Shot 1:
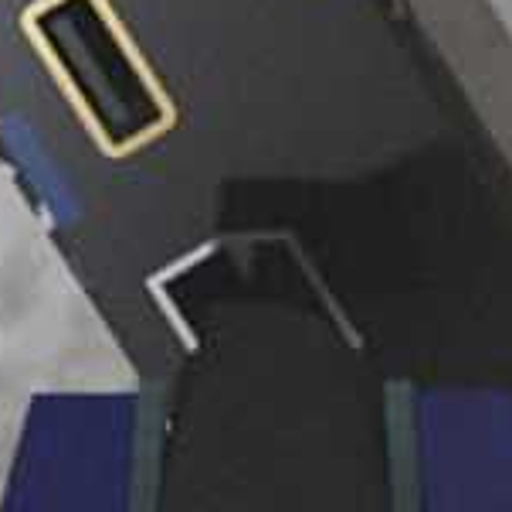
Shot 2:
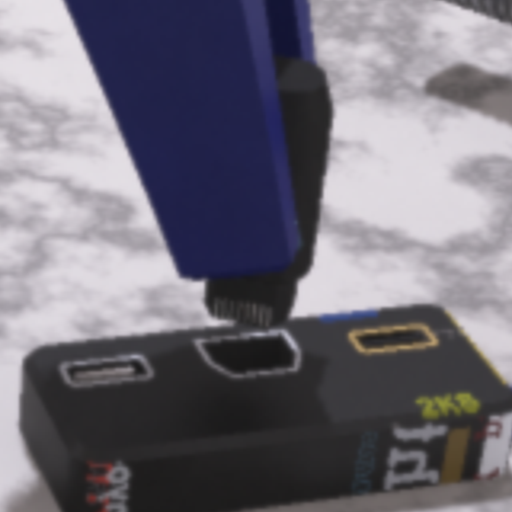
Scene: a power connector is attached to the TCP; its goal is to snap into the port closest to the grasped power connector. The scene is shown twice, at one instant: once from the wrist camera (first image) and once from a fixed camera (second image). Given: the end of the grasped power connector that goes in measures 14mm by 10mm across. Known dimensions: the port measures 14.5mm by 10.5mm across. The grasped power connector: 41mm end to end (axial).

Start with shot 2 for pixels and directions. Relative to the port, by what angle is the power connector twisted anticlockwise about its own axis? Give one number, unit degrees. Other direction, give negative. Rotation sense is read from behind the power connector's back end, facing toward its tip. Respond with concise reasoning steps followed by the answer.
Across its tip, its midline runs from [204, 301] to [290, 317]
Matched to the port, that would run from [206, 313] to [287, 304]
So it's rolled about 32° clockwise
Answer: -32

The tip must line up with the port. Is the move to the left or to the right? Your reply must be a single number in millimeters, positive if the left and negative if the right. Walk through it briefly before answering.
Tip at [247, 309], port at [252, 354]
Gap along the axis ≈ 8.7 mm
Pushed straight in, it lands at [241, 355]
Its miss has a component of 10.6 px to the left
Scale that way ≈ 6.2 px/mm
Offset = 10.6 / 6.2 = 1.7 mm
Answer: -1.7

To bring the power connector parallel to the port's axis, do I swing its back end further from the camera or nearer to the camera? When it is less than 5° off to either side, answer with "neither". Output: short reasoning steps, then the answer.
If it were straight, the power connector would be seen about 60° from end-on
It's seen about 60° from end-on
Its back end leans 60 - 60 = 0°
Answer: neither
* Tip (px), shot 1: [274, 390]
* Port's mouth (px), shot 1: [262, 325]
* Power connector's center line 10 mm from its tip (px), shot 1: [274, 450]
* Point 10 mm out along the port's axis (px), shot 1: [261, 377]
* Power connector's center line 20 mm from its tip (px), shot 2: [260, 196]
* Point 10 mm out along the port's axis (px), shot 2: [259, 301]
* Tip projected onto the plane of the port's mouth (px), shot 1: [274, 344]

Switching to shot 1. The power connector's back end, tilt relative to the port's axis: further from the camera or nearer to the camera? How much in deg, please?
0°
